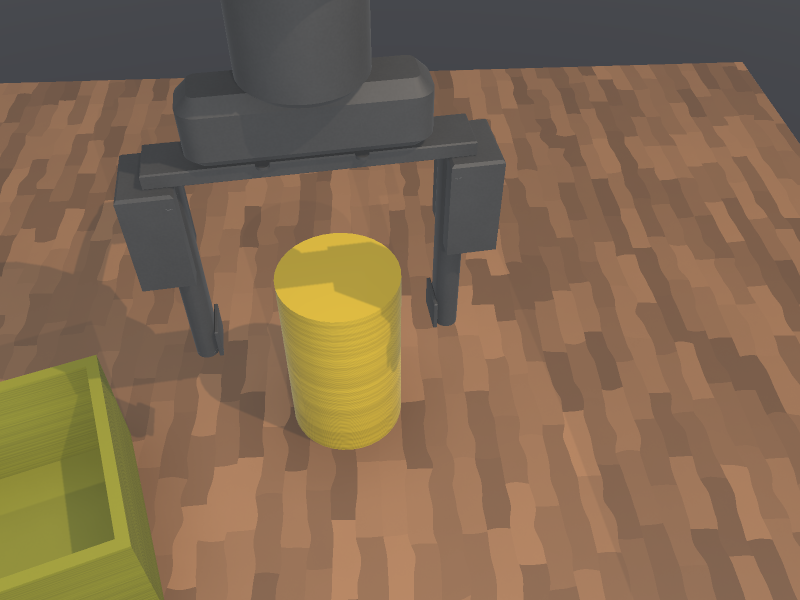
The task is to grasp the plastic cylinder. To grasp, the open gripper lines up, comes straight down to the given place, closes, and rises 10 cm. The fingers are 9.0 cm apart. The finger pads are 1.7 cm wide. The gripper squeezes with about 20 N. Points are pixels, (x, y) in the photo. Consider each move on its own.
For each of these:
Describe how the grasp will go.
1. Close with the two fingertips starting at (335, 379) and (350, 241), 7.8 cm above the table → It's held firmly, and lifts cleanly.
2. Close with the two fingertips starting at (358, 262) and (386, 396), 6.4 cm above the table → It's held firmly, and lifts cleanly.
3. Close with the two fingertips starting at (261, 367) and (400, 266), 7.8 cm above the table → It's held firmly, and lifts cleanly.
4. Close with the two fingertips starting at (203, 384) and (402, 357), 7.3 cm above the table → It slips out as the fingers close.
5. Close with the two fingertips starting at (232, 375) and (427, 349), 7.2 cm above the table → It slips out as the fingers close.
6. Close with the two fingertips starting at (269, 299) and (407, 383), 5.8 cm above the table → It's held firmly, and lifts cleanly.
